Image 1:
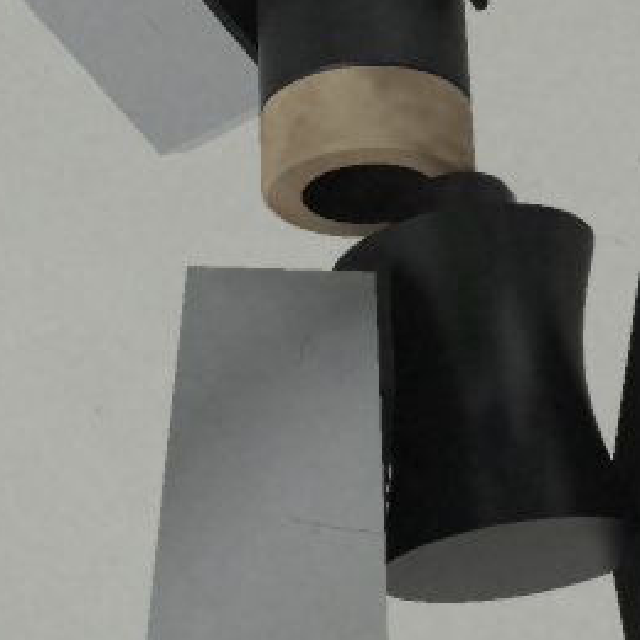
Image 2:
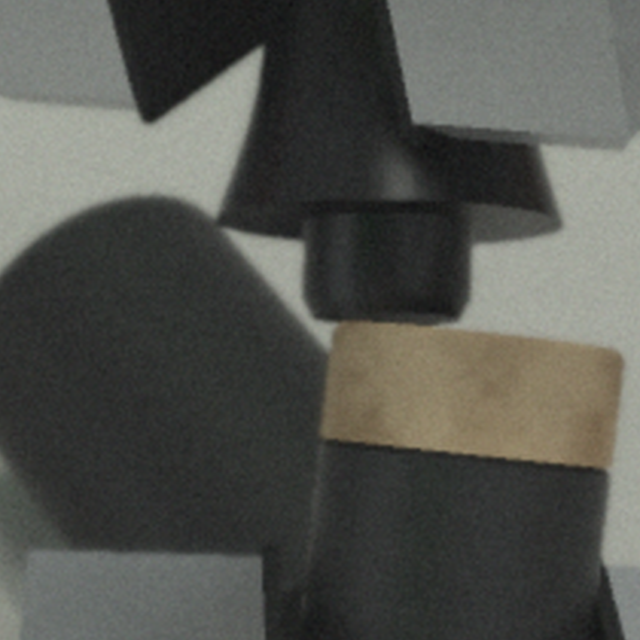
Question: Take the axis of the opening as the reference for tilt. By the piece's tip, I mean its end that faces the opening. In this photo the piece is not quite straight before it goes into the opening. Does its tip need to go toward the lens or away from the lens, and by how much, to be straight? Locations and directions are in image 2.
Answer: Away from the lens, 3°

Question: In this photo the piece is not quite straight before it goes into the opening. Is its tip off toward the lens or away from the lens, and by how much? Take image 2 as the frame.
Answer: Toward the lens, 3°

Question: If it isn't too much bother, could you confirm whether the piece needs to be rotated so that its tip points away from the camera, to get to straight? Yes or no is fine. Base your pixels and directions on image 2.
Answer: Yes

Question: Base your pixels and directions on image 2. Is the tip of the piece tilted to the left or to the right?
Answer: The tip is tilted to the right.

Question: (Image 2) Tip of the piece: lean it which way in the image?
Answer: Left

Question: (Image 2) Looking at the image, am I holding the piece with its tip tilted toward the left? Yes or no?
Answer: No

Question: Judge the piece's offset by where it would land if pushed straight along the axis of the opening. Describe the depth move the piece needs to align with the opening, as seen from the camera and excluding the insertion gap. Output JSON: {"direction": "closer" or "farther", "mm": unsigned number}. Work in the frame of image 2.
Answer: {"direction": "closer", "mm": 3}

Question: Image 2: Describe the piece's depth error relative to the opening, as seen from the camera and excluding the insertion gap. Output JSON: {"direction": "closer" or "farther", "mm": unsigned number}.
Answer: {"direction": "farther", "mm": 3}

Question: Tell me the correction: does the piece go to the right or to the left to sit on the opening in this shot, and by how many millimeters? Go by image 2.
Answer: To the right, 5 millimeters

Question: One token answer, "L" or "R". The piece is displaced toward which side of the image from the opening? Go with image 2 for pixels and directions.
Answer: L
